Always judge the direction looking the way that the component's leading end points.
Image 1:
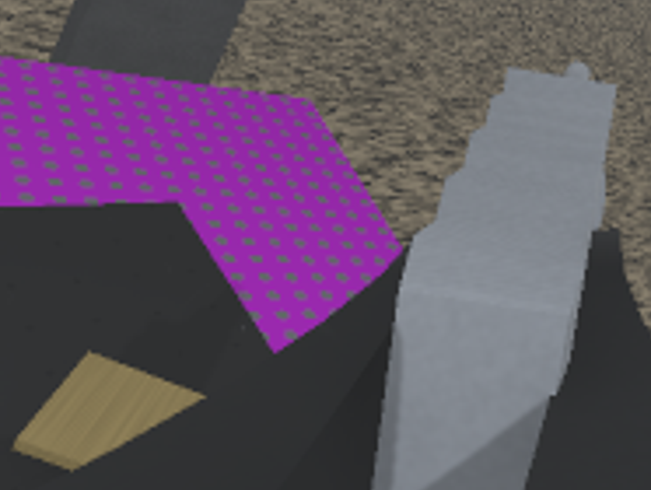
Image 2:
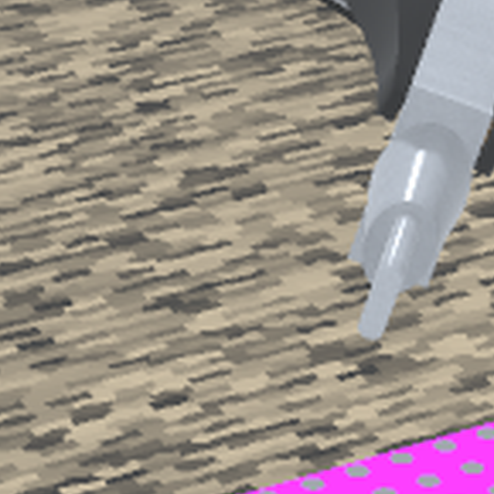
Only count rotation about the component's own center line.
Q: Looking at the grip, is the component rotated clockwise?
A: Yes
